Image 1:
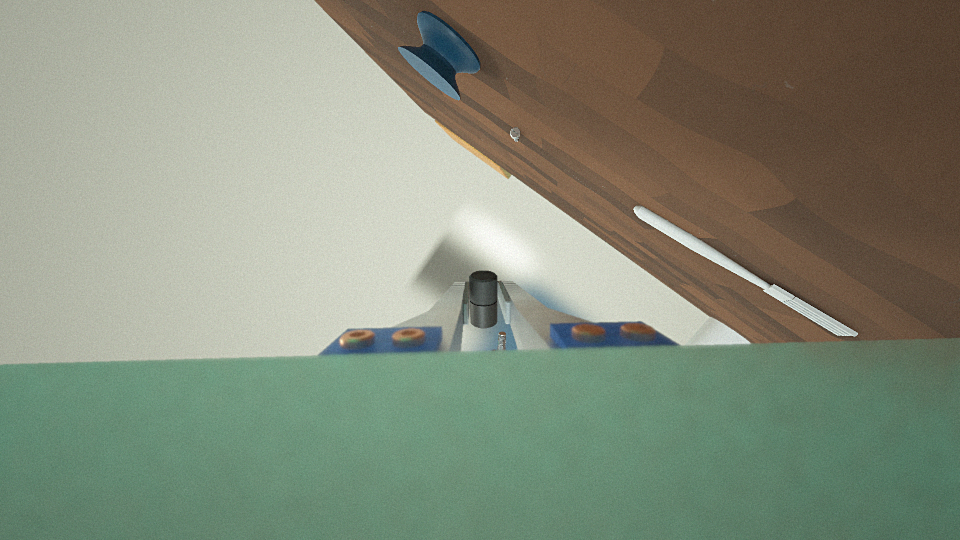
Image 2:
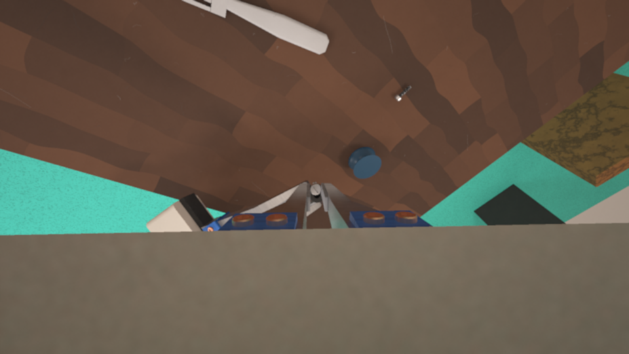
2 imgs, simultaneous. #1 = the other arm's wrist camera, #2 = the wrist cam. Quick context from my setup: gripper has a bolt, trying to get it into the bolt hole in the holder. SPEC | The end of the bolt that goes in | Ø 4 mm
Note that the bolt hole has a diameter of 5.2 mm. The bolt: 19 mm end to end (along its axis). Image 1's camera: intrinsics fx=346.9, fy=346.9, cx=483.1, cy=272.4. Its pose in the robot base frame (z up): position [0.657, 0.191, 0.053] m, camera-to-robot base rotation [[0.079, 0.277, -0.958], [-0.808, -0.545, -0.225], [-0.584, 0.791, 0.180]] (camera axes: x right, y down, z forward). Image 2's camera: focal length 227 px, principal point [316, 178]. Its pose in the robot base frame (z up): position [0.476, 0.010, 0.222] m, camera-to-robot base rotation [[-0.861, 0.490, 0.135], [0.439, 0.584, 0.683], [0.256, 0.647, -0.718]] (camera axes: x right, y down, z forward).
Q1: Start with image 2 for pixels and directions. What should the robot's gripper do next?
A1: Tilt the bolt's rear end 3 degrees up in the image, pivoting on its tip. Shift the bolt 2 mm right and 10 mm down in the image. Then guide it straight in.
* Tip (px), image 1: [502, 333]
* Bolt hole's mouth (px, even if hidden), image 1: [483, 321]
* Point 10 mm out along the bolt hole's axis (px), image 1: [484, 339]
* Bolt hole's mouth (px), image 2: [316, 195]
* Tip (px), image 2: [315, 184]
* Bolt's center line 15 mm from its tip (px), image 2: [315, 188]
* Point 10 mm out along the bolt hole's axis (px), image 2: [317, 197]
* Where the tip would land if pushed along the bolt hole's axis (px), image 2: [314, 182]
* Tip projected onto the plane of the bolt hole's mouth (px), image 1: [502, 317]
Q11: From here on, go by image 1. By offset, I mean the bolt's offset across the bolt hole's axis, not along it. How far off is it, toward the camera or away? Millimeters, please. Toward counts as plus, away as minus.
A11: -4 mm
